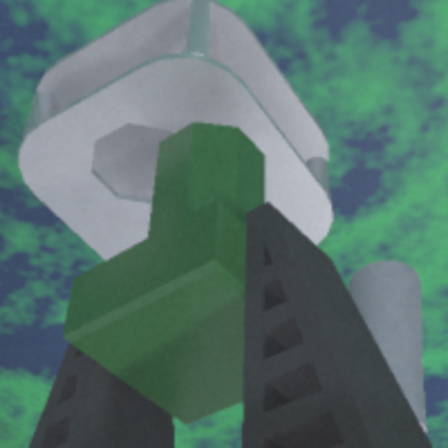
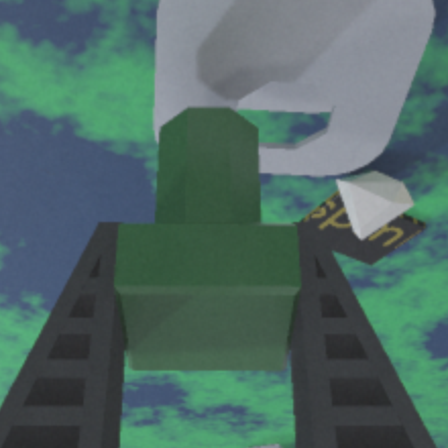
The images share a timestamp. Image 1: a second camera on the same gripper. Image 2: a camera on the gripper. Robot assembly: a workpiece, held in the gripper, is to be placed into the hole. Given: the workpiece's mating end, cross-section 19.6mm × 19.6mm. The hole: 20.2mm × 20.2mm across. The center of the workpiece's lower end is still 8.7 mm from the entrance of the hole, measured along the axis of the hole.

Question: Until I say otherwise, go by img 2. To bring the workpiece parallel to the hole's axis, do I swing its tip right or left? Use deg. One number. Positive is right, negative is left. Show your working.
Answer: Tip at (208, 141)
30 mm back along its center line: (207, 264)
If it were straight, that would be at (207, 265)
The difference has a component of 0.0 px right
At about 5.45 px/mm, that's 0.0 / 5.45 = 0.0 mm
Its rear end leans asin(0.0 / 30) = 0° that way
=> 0

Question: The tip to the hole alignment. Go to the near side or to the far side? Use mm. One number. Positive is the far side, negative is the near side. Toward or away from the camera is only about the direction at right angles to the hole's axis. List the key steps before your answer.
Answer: Img 2: tip at (208, 141), hole at (283, 117)
Img 1: tip at (209, 165), hole at (142, 165)
Let g be the gap along the axis, d the offset away from img 2's camera, and s the offset to the right in img 2
s ≈ -15.7 mm
In img 2 it looks 3.6 mm out along the axis: 0.73 g + 0.68 d + 0.04 s = 3.6
In img 1 it looks -1.9 mm out along the axis: 0.66 g - 0.47 d + 0.58 s = -1.9
Solving: g = 8.7 mm, d = -3.1 mm
=> 3.1
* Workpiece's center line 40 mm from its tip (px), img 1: (199, 332)
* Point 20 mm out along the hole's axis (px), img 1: (133, 236)
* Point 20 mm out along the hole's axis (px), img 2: (288, 192)
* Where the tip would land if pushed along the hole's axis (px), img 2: (209, 109)
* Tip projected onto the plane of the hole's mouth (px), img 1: (211, 135)
